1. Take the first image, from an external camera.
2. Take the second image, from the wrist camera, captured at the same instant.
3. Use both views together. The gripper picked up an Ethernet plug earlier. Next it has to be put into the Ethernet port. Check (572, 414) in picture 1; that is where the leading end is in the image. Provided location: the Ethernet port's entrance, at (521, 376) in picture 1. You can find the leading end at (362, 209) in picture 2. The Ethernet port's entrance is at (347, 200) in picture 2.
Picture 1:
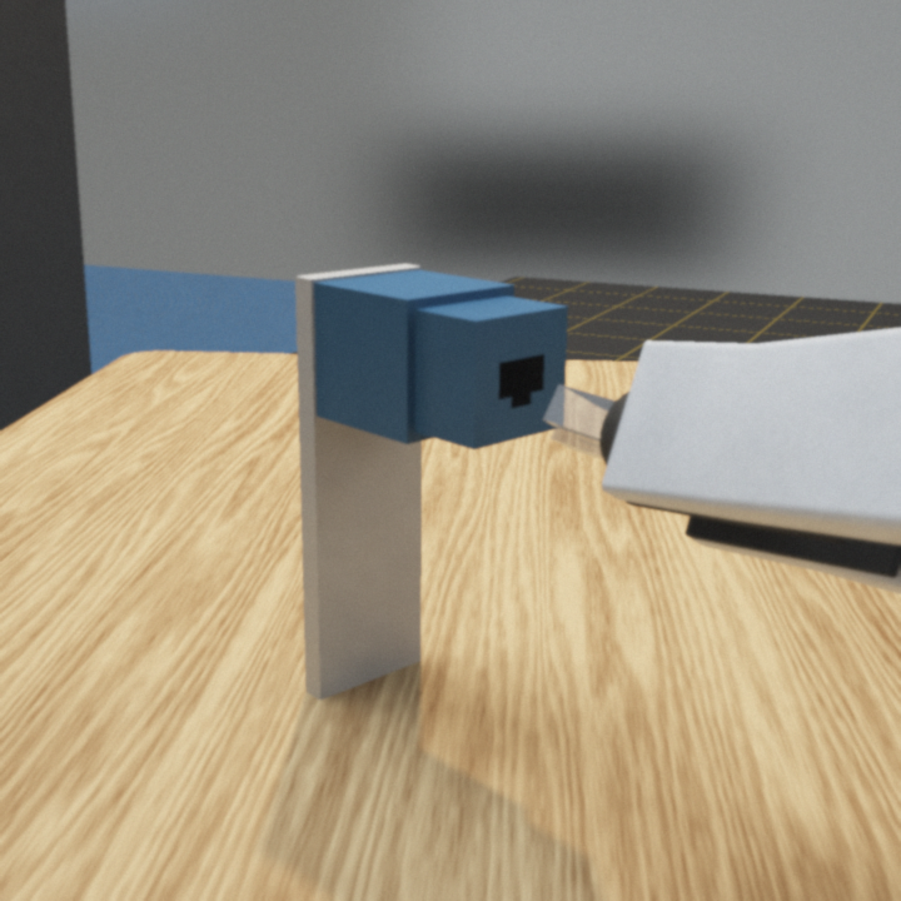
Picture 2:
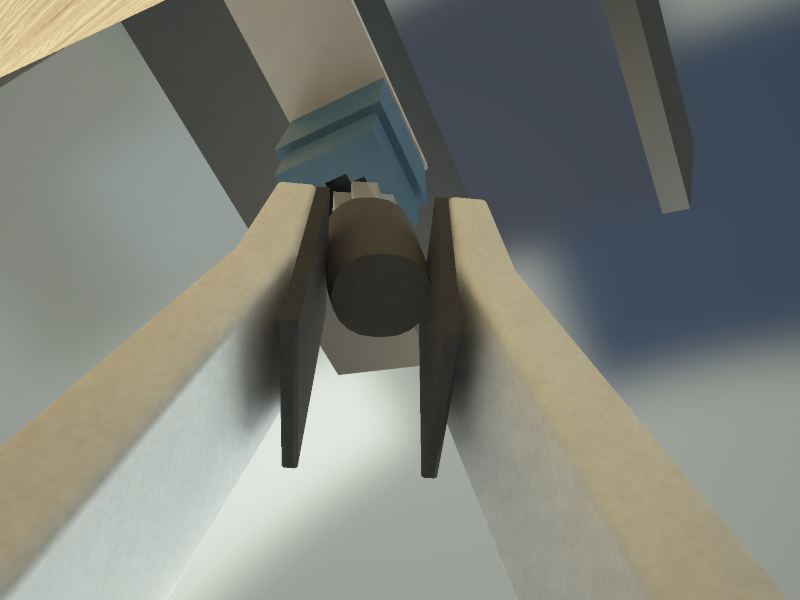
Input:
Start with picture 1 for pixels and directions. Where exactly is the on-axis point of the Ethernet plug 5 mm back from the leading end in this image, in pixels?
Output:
(591, 420)

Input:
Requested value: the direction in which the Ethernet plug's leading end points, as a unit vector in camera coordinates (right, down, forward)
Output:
[-0.57, -0.23, 0.79]

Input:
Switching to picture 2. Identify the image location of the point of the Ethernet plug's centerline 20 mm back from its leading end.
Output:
(370, 246)

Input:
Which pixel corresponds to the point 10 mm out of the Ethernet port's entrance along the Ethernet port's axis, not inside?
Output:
(343, 217)

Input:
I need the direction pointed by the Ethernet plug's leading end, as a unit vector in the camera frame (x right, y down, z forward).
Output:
[-0.12, -0.43, 0.89]

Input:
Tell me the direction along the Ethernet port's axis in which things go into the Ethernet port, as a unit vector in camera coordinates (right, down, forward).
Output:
[0.01, -0.49, 0.87]

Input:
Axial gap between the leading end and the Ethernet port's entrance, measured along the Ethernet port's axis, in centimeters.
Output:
1.79 cm

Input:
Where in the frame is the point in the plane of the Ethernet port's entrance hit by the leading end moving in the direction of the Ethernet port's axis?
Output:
(367, 179)

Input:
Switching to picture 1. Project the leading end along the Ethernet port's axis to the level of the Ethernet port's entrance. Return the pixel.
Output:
(497, 395)

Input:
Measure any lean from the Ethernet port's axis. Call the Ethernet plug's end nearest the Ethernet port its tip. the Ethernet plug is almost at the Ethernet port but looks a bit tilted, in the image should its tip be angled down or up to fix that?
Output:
its tip should be angled down.

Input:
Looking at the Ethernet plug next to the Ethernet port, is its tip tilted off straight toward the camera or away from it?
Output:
Its tip is tilted off away from the camera.

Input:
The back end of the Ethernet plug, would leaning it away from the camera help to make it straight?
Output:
Yes

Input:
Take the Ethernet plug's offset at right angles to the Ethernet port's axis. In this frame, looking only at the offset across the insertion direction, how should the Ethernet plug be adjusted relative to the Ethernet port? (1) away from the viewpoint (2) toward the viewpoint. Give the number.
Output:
1

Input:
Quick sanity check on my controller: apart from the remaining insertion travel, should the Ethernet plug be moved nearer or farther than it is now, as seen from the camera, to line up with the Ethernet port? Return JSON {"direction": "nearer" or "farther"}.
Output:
{"direction": "farther"}

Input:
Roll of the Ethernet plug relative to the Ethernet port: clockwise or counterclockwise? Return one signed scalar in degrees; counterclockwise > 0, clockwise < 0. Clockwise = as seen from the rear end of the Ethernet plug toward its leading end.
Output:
-30

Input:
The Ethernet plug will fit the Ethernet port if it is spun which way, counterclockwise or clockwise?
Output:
counterclockwise

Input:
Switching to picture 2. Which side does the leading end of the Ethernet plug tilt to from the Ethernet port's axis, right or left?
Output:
Left

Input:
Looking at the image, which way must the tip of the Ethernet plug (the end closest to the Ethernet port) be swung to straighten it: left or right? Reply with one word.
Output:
right
